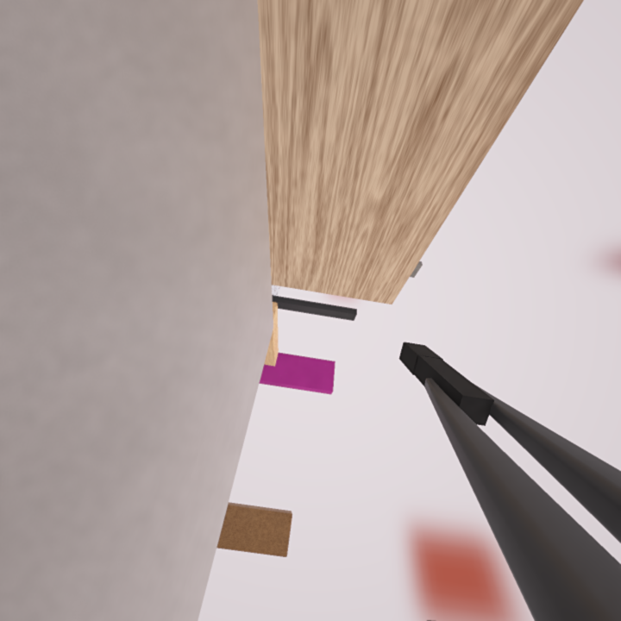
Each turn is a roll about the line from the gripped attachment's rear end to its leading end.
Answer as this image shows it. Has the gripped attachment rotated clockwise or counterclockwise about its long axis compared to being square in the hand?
Clockwise
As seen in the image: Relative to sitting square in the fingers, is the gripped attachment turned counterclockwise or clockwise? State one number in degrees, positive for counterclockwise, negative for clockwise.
-7.2
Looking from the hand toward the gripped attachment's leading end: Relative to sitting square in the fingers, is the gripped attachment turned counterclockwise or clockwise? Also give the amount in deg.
Clockwise, 7.2°
